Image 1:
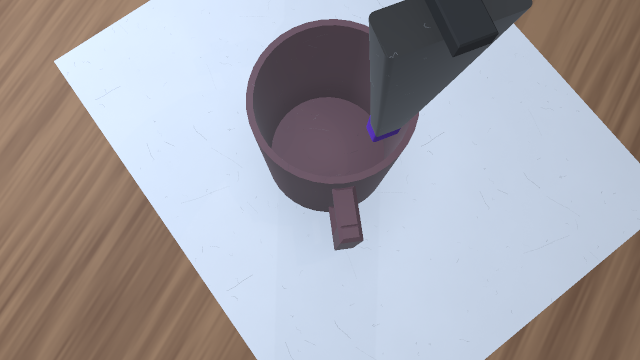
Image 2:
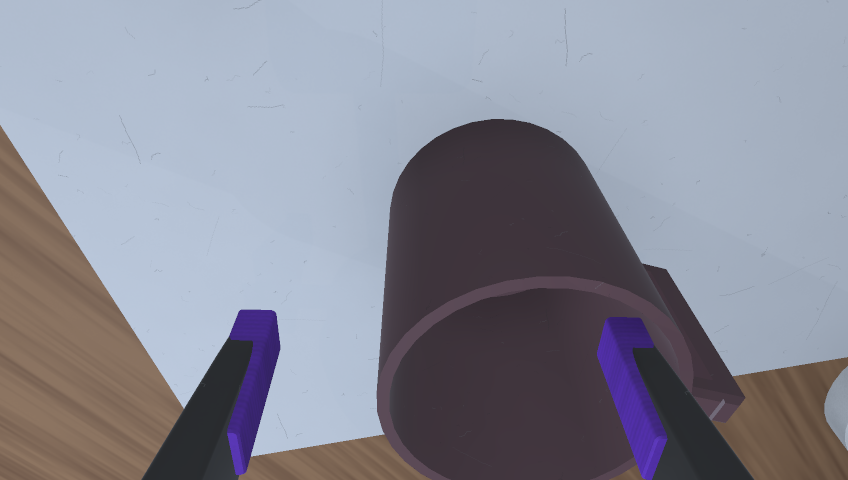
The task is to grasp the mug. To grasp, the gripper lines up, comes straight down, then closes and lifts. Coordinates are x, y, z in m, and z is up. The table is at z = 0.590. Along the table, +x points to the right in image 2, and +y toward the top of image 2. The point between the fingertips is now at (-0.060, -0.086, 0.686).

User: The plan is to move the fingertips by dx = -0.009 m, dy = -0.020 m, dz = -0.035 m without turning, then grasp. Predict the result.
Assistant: It's held firmly, and lifts cleanly.

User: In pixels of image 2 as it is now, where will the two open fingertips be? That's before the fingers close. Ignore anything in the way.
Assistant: (279, 306) and (536, 311)
